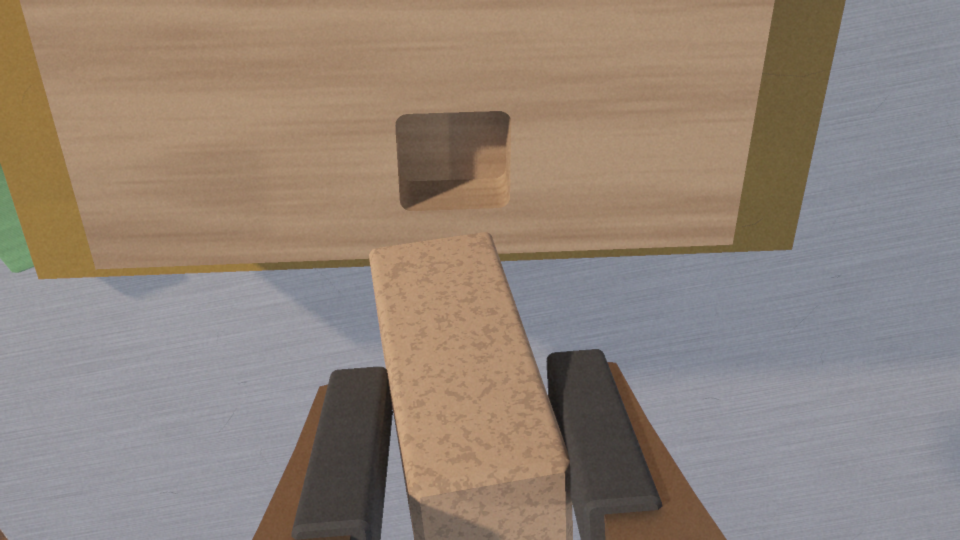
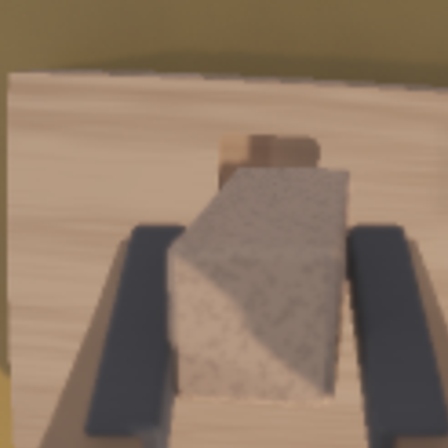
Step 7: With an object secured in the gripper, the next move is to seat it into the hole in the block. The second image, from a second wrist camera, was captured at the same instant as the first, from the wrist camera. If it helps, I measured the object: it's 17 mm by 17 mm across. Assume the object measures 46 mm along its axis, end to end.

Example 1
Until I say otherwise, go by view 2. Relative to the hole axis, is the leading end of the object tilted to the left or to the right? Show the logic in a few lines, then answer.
Leading end at (294, 222)
30 mm back along its center line: (269, 283)
If it were straight, that would be at (301, 273)
The difference has a component of 31.3 px to the left
At about 8.61 px/mm, that's 31.3 / 8.61 = 3.6 mm
Its rear end leans asin(3.6 / 30) = 7° that way, so its leading end points to the right
Final answer: Right

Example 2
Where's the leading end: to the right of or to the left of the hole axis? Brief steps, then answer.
Leading end at (294, 222), hole at (267, 185)
Gap along the axis ≈ 33.4 mm
Pushed straight in, it lands at (289, 187)
Its miss has a component of 21.9 px to the right
Scale that way ≈ 5.41 px/mm
Offset = 21.9 / 5.41 = 4.0 mm
Final answer: Right

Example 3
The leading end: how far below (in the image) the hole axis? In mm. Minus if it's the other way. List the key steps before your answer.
Leading end at (294, 222), hole at (267, 185)
Gap along the axis ≈ 33.4 mm
Pushed straight in, it lands at (289, 187)
Its miss has a component of 2.0 px toward the bottom of the picture
Scale that way ≈ 5.34 px/mm
Offset = 2.0 / 5.34 = 0.4 mm
Final answer: 0.4

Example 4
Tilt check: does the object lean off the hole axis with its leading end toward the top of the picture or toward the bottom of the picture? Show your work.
Leading end at (294, 222)
30 mm back along its center line: (269, 283)
If it were straight, that would be at (301, 273)
The difference has a component of 10.8 px toward the bottom of the picture
At about 8.32 px/mm, that's 10.8 / 8.32 = 1.3 mm
Its rear end leans asin(1.3 / 30) = 2° that way, so its leading end points toward the top of the picture
Final answer: Up

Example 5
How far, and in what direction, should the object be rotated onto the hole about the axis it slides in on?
3 degrees clockwise

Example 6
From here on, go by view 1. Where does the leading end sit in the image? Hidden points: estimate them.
(434, 286)

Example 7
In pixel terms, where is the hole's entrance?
(454, 162)

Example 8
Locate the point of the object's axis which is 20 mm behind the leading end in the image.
(457, 377)

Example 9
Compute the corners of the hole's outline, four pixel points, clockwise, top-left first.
(394, 114), (511, 110), (510, 207), (400, 211)

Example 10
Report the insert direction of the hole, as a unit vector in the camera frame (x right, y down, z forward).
[-0.06, -0.60, 0.79]

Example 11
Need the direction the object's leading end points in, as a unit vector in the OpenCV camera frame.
[-0.18, -0.56, 0.81]

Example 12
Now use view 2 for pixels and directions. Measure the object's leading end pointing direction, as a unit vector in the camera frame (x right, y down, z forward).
[0.12, -0.22, 0.97]

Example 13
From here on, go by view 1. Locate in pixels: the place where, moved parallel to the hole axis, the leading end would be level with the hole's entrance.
(429, 162)

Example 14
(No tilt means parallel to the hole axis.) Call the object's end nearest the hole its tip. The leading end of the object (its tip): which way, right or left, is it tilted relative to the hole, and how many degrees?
Left, 7°

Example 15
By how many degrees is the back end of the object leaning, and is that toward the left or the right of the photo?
7°, toward the right.
